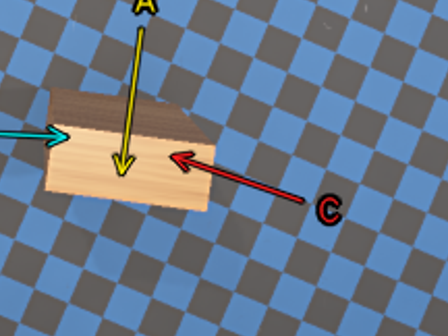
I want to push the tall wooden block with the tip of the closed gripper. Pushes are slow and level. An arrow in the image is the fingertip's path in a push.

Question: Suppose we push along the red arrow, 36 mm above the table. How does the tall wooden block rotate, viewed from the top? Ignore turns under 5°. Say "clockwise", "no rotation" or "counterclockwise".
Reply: no rotation
